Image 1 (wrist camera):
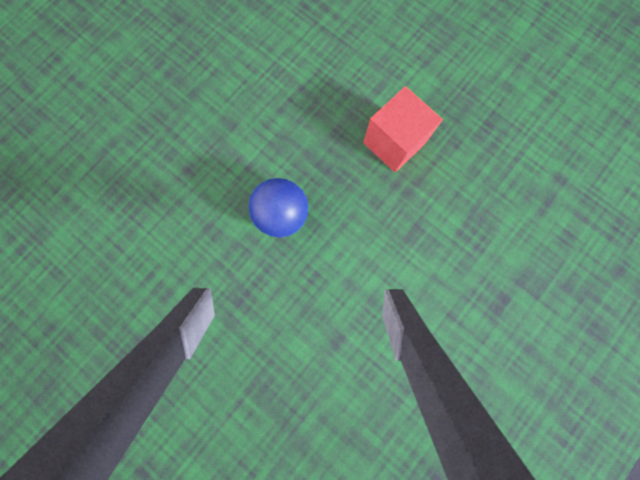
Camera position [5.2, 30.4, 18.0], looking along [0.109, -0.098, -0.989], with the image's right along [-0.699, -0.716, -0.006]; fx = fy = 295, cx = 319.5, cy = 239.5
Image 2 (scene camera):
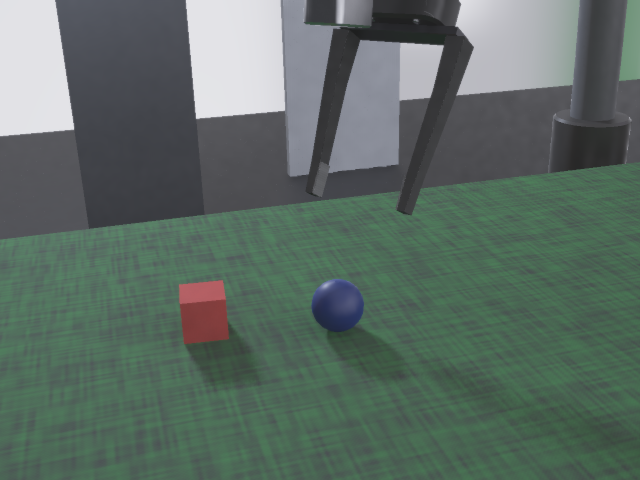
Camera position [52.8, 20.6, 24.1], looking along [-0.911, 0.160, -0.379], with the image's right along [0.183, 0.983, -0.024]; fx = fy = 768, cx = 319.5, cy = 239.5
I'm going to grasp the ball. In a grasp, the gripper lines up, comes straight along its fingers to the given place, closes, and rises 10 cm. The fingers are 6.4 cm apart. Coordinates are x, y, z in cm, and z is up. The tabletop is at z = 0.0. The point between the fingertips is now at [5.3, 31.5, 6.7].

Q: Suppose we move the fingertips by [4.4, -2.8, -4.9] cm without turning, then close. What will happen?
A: It's held firmly, and lifts cleanly.

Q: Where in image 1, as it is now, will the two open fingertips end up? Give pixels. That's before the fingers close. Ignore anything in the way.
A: [230, 203] and [343, 204]
